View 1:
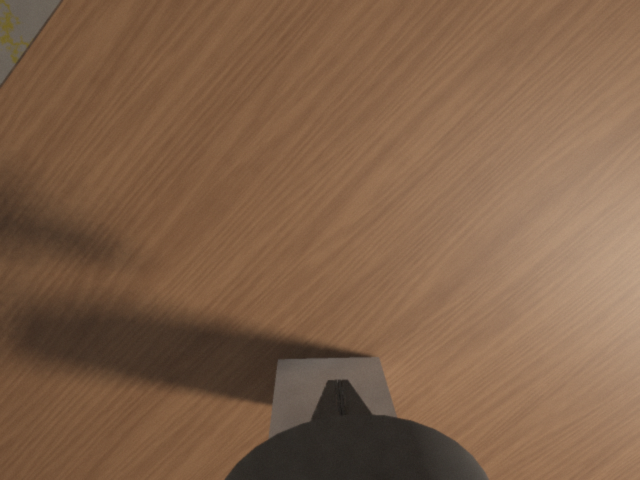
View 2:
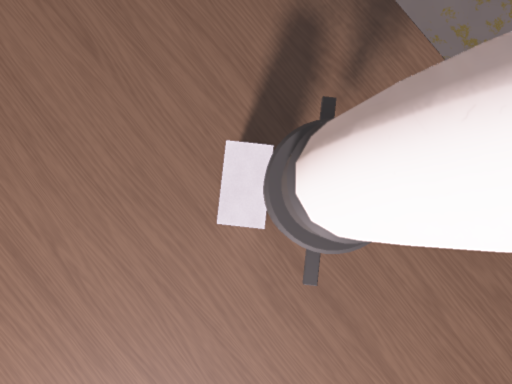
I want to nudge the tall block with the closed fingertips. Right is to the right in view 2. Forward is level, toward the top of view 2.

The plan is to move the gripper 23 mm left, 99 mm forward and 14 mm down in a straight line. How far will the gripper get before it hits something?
All the way
